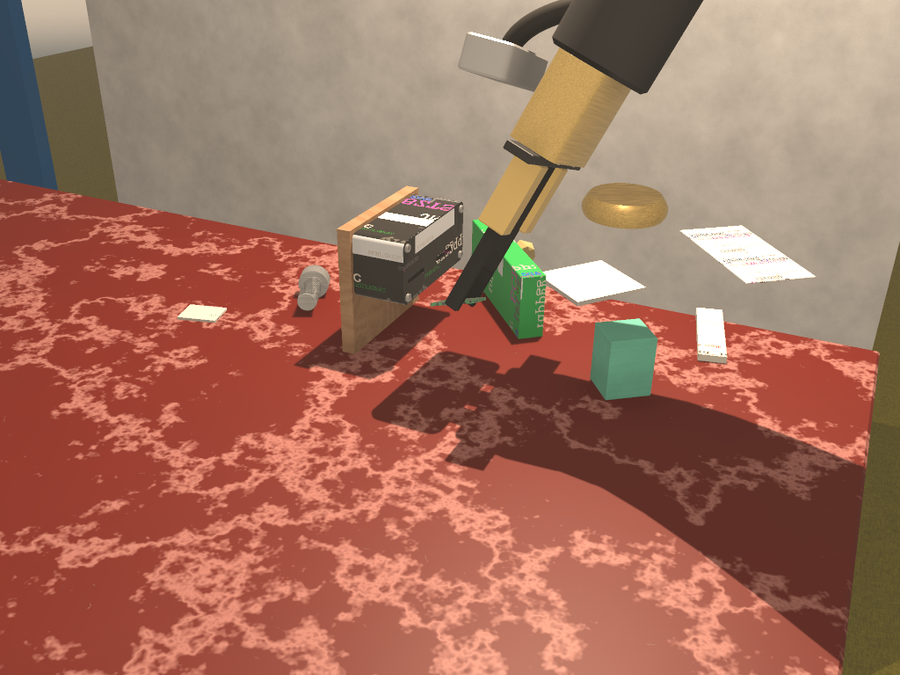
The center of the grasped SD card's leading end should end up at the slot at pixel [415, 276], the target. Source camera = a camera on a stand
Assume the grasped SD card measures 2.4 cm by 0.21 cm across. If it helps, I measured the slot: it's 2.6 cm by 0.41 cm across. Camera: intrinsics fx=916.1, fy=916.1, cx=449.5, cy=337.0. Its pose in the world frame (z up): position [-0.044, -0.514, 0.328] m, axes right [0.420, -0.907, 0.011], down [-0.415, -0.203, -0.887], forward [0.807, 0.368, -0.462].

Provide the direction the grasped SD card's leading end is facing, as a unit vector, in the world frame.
[-0.08, 0.97, -0.24]

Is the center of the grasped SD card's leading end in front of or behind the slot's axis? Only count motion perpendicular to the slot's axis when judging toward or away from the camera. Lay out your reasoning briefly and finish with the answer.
Leading end at [437, 303], slot at [415, 276]
Gap along the axis ≈ 26.3 mm
Pushed straight in, it lands at [403, 296]
Its miss has a component of 8.3 px toward the viewer
Scale that way ≈ 0.59 px/mm
Offset = 8.3 / 0.59 = 14.1 mm
Final answer: in front

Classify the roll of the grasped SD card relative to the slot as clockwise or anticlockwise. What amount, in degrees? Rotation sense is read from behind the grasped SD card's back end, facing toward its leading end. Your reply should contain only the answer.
clockwise, 17 degrees

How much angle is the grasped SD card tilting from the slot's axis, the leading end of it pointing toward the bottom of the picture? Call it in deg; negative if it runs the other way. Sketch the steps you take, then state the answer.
Leading end at [437, 303]
30 mm back along its center line: [477, 300]
If it were straight, that would be at [476, 311]
The difference has a component of 11.0 px toward the top of the picture
At about 1.47 px/mm, that's 11.0 / 1.47 = 7.5 mm
Its back end leans asin(7.5 / 30) = 14° that way, so its leading end points toward the bottom of the picture
Final answer: 14

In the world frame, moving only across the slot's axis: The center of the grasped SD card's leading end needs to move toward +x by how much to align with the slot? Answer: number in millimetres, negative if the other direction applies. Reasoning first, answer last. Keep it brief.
Move toward the bottom of the picture ≈ -15.6 mm, along [-0.45, 0.00, -0.89]
Move away from the viewer ≈ 14.1 mm, along [0.89, 0.00, -0.45]
x: -15.6 × -0.45 + 14.1 × 0.89 = 19.6 mm
Final answer: 19.6

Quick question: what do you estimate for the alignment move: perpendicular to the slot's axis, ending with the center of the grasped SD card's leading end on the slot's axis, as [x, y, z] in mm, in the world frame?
[19.7, 0.0, 7.6]

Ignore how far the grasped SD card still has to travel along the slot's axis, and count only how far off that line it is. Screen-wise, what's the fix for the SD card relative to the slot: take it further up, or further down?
Take it further up on the screen.

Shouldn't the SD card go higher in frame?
Yes
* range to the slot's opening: 66.0 cm
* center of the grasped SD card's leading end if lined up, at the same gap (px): [449, 282]
